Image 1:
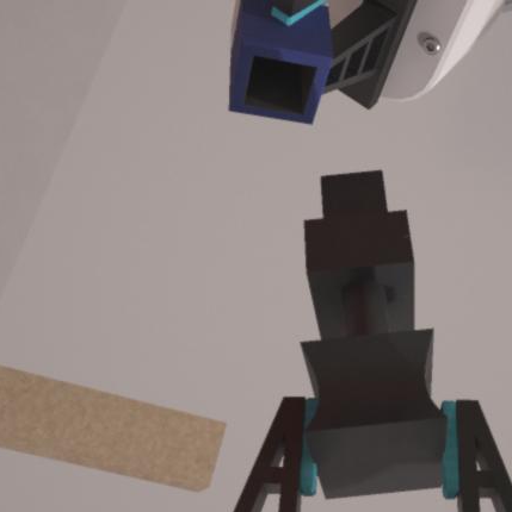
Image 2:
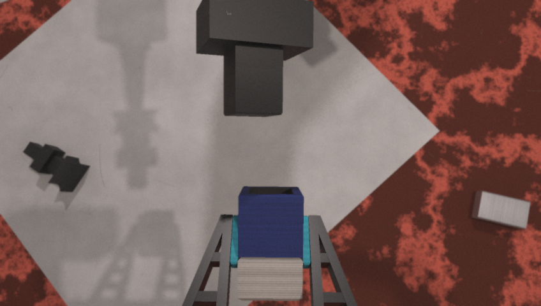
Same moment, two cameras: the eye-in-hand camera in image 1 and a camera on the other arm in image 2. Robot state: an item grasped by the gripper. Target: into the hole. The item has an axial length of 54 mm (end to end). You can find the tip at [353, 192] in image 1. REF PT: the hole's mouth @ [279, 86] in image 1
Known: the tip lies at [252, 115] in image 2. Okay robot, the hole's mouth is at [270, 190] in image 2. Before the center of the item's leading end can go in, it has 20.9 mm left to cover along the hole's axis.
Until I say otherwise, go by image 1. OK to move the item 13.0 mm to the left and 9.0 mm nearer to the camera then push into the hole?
Not yet. Twist the item 20 degrees clockwise, as seen from its tail end. Then make that move, and guide it straight in.
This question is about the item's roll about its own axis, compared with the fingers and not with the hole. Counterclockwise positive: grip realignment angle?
-3°
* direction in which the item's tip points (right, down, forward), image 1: [-0.09, -0.82, 0.56]
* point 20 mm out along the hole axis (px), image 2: [271, 121]
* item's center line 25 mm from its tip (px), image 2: [252, 13]
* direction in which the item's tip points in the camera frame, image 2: [-0.01, 1.00, 0.05]
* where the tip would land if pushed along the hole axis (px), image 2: [251, 198]
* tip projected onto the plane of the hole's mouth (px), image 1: [345, 117]
